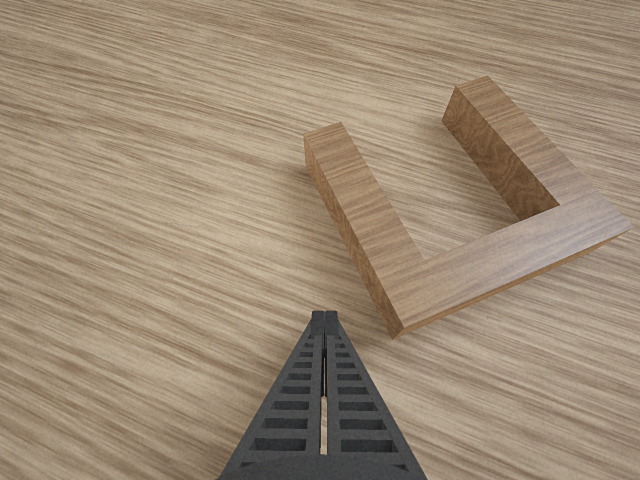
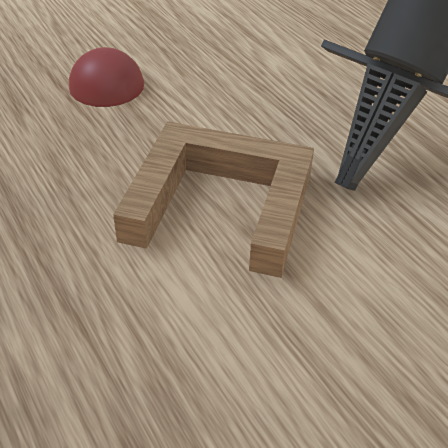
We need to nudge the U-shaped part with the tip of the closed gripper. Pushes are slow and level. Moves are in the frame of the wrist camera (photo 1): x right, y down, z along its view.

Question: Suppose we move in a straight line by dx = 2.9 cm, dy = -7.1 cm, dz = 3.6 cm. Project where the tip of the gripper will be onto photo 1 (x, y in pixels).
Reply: (374, 189)

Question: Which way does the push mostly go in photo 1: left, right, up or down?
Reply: up

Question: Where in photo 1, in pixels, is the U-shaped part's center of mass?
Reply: (457, 208)

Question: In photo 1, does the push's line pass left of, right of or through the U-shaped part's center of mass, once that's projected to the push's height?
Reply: Left of it

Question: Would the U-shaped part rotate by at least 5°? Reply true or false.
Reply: true
